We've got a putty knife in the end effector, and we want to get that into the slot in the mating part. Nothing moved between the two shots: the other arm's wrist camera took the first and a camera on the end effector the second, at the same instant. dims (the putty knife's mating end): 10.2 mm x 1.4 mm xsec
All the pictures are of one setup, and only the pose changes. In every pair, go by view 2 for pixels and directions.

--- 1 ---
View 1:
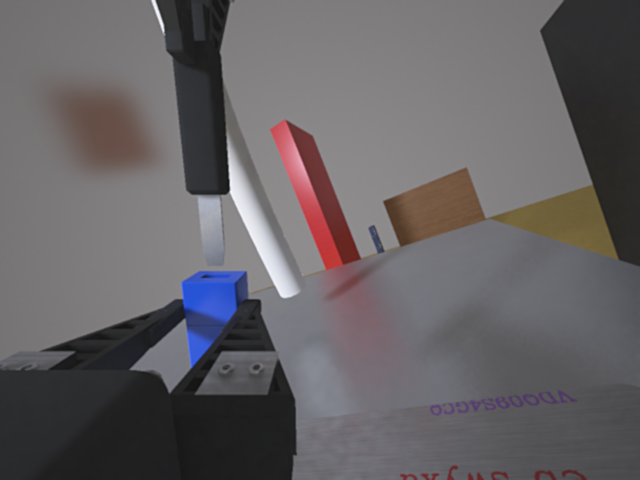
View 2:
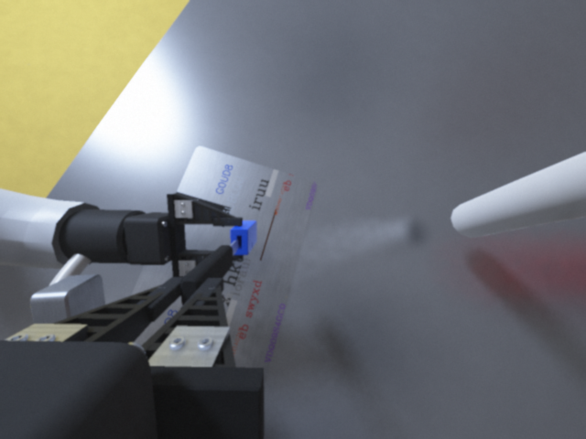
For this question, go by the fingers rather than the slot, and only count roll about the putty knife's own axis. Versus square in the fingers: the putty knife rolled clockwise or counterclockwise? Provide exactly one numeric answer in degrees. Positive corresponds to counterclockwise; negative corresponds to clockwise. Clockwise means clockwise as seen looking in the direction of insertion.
0
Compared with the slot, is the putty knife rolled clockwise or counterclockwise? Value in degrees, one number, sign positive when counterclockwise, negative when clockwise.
0
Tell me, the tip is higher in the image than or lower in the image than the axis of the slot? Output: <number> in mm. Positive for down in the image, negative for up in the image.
0
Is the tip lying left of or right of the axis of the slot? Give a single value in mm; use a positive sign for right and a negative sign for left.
0
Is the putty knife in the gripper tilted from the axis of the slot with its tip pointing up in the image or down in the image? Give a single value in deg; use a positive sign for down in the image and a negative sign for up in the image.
0
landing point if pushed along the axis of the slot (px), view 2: [239, 242]

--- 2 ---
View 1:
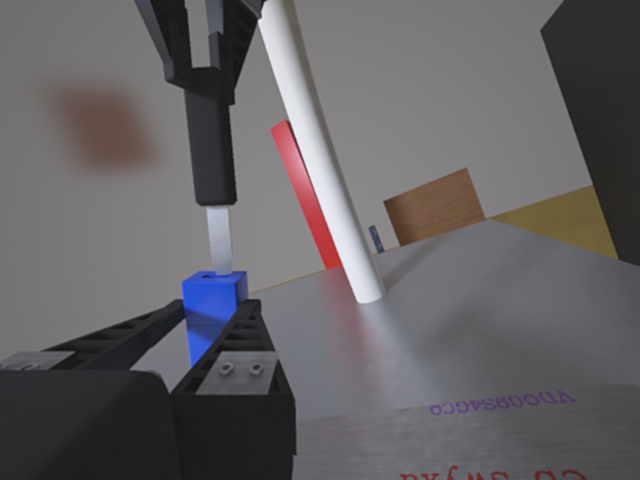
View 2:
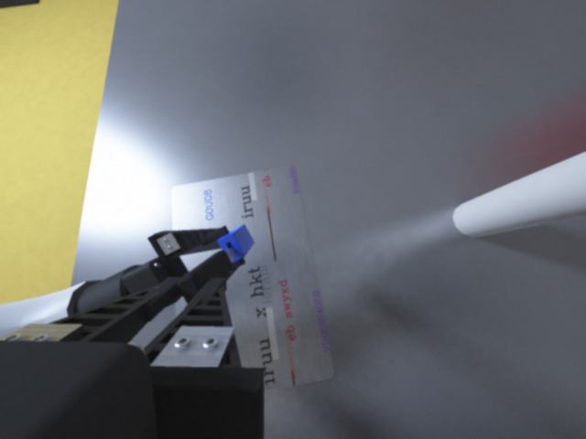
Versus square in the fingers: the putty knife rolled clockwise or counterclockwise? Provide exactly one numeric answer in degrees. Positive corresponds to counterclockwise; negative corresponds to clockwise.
27
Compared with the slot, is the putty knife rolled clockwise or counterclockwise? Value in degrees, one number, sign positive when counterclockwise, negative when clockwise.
-1
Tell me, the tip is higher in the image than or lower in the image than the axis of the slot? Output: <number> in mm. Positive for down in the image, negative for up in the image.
3
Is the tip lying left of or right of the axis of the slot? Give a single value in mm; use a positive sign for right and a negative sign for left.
3
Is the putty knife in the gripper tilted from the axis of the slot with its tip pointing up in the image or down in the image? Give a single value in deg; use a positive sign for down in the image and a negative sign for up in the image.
5
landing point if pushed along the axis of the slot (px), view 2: [234, 251]

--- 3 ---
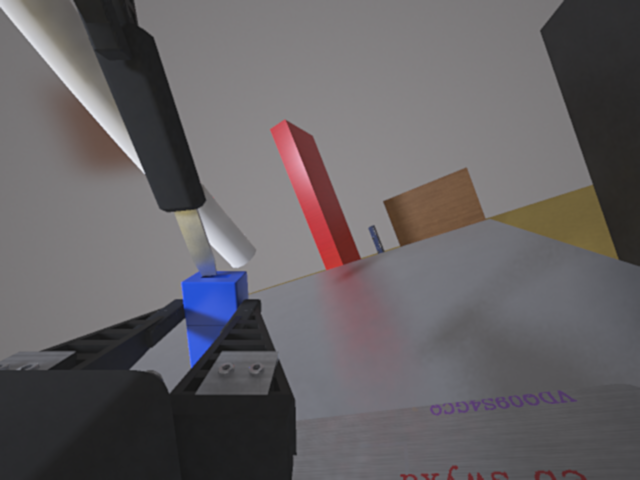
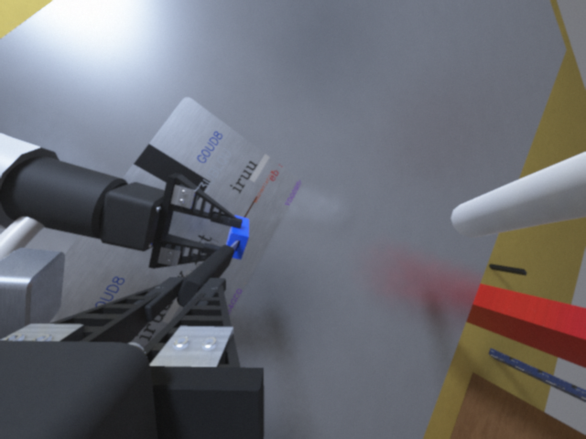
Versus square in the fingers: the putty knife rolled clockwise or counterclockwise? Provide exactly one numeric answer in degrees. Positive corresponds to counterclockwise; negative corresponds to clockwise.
-22
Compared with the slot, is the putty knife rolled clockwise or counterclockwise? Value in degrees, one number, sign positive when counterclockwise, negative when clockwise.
-3
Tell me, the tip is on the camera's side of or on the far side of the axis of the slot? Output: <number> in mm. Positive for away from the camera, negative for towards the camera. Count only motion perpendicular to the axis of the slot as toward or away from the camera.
-3
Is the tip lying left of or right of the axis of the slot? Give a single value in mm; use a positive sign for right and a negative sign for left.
1
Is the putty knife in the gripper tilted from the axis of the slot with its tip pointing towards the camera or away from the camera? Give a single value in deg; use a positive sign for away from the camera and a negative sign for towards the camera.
9
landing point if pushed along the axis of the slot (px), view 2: [237, 243]

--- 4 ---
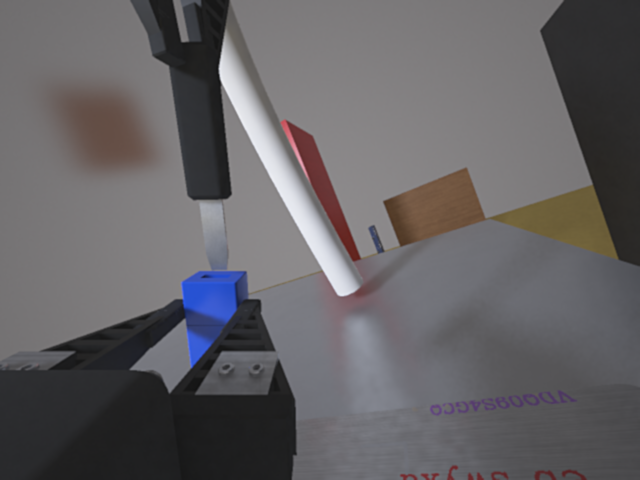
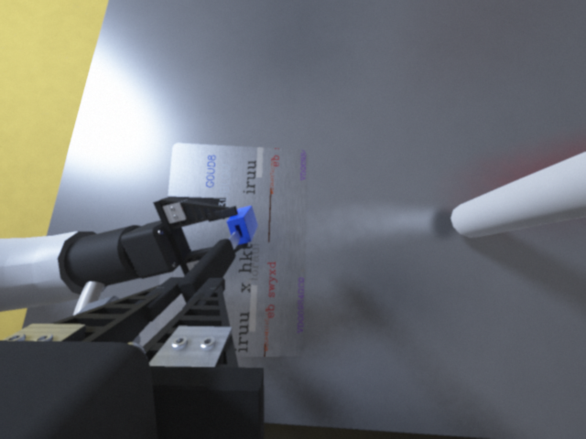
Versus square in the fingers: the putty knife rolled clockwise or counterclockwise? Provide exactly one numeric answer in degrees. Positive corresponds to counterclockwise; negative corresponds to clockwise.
15
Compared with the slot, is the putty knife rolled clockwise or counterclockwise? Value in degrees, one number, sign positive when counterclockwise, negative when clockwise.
1
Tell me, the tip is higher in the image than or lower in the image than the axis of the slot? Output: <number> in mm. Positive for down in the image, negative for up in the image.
2
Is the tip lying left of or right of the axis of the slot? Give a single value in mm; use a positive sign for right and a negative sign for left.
0
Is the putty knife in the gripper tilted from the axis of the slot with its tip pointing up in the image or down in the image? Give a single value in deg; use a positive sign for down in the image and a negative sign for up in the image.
1
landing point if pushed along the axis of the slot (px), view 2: [239, 233]

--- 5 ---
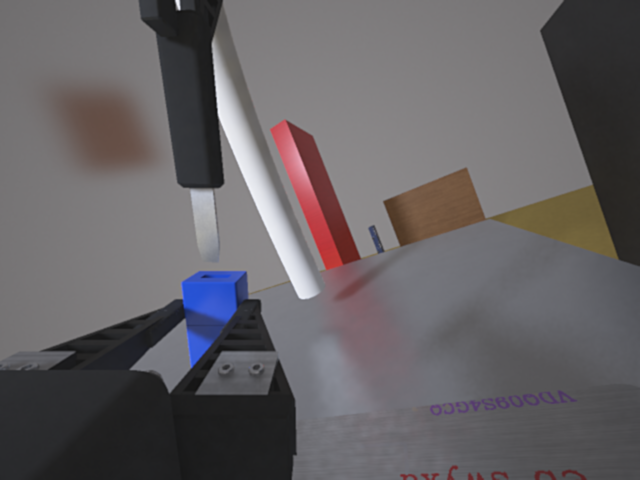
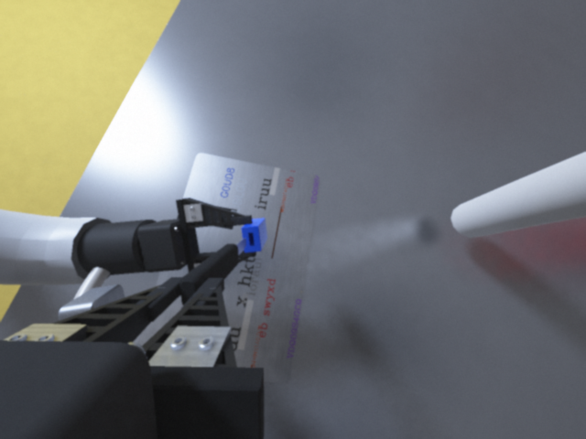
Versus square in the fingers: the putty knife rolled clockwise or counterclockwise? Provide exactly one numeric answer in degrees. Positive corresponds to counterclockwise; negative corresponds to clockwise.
0
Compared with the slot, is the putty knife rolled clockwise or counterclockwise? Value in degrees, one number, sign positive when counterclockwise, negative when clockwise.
-6
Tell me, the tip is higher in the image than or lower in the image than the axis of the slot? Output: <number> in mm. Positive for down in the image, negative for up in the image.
0
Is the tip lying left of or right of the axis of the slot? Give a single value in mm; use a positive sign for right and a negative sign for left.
-4
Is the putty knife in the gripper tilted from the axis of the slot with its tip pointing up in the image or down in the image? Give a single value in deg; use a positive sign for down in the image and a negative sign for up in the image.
-1
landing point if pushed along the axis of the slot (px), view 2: [247, 239]
